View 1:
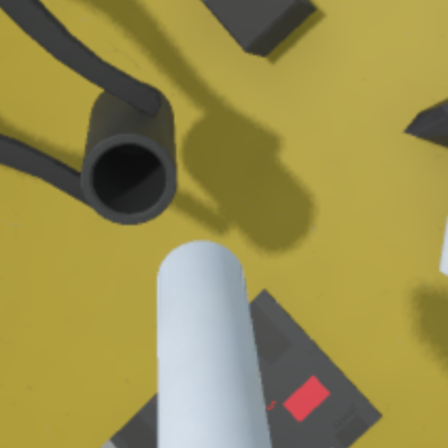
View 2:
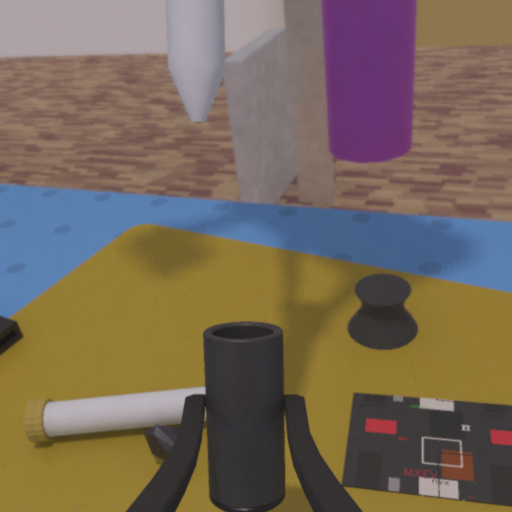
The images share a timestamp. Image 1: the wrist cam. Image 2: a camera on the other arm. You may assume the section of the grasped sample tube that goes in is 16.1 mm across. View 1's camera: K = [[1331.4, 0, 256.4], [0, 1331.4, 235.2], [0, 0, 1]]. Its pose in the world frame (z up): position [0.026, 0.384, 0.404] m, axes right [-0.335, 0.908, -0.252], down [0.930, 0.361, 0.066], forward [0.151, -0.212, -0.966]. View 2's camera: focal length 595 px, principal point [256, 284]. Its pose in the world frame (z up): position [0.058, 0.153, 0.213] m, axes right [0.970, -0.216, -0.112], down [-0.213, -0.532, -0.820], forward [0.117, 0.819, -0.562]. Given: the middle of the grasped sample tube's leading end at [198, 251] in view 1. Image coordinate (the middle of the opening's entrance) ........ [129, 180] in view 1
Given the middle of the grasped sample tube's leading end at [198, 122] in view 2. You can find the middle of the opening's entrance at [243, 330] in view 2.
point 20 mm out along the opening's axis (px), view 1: [127, 209]
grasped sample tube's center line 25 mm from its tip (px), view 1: [202, 305]
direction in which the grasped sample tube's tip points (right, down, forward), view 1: [-0.07, -0.37, 0.93]
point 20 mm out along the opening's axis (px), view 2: [241, 260]
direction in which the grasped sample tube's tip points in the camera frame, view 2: [0.01, 0.99, 0.16]
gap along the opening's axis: 58.7 mm
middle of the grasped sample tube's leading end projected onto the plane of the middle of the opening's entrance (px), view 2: [205, 322]
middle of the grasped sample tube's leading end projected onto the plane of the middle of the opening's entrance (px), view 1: [190, 159]
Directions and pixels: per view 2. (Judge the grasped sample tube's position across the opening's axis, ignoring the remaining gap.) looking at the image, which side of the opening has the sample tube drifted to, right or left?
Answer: left
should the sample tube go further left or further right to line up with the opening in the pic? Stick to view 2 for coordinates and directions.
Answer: further right
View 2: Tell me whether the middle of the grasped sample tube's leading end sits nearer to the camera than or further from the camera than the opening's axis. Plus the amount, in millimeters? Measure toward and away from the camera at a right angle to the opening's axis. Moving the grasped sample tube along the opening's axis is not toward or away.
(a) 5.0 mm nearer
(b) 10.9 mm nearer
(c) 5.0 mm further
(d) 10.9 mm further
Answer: d
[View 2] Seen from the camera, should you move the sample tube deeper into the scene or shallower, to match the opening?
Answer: Shallower
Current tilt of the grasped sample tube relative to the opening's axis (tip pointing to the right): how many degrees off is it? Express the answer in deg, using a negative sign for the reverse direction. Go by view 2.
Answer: -1
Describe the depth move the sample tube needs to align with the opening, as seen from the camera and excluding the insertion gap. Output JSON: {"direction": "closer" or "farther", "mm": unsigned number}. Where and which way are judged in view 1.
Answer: {"direction": "farther", "mm": 5.1}
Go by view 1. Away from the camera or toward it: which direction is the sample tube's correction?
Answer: Away from the camera.
